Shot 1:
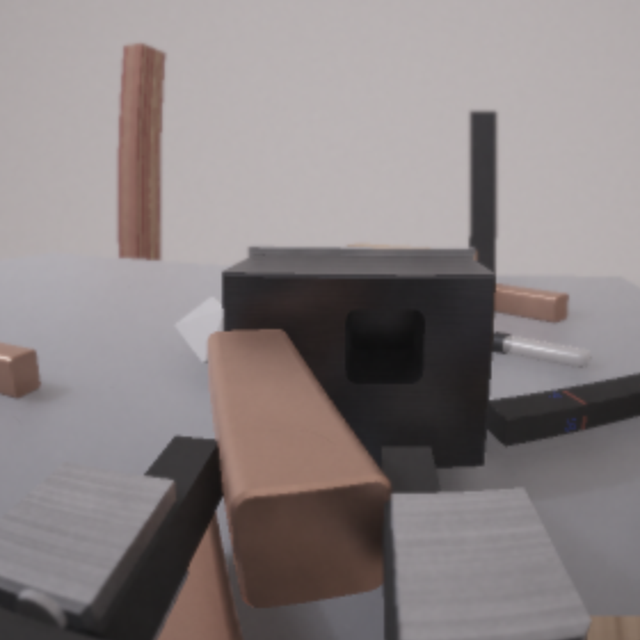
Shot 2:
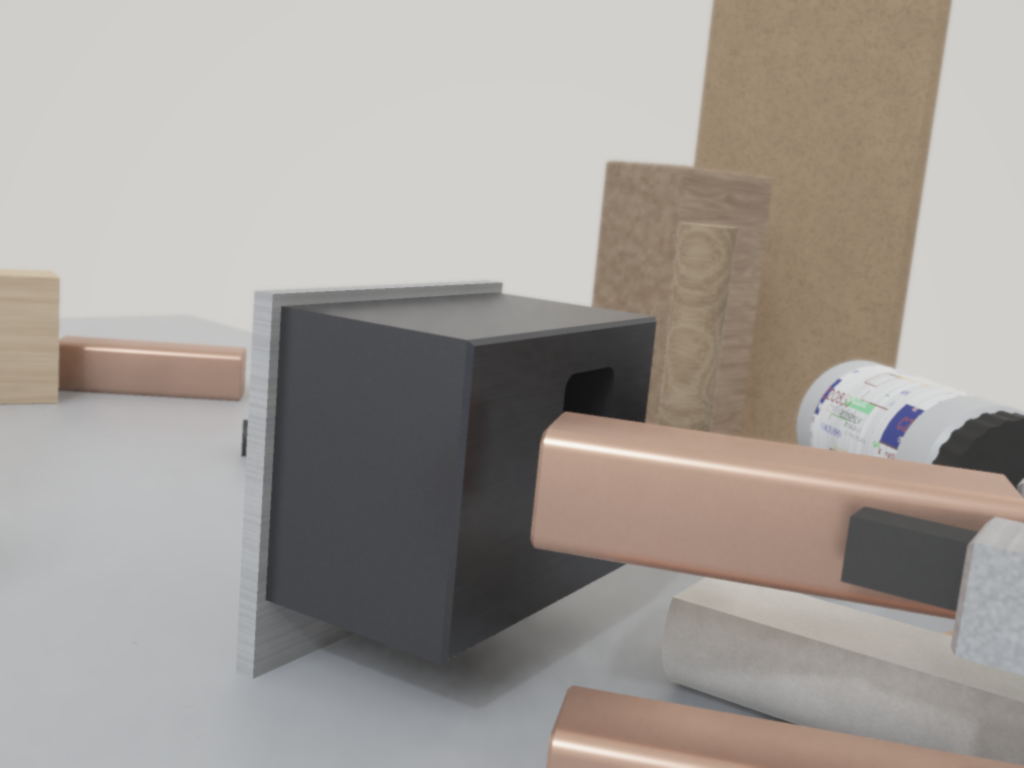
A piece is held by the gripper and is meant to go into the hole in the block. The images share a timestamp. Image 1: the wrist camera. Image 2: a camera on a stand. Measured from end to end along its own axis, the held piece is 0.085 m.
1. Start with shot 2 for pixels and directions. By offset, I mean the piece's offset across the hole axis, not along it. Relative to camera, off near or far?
Near
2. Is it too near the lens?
Yes
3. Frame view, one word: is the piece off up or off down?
down
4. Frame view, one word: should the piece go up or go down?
up
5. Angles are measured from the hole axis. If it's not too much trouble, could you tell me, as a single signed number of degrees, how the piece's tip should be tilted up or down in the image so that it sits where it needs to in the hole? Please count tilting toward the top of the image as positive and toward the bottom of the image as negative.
+4°
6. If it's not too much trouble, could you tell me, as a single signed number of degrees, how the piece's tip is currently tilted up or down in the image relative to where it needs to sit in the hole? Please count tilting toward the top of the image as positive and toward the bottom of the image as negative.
-4°
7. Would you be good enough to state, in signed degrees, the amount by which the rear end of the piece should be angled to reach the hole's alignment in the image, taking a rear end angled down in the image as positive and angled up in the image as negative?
+4°
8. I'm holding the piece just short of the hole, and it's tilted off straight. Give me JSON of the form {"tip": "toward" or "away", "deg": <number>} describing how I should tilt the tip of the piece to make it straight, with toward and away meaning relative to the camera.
{"tip": "away", "deg": 18}
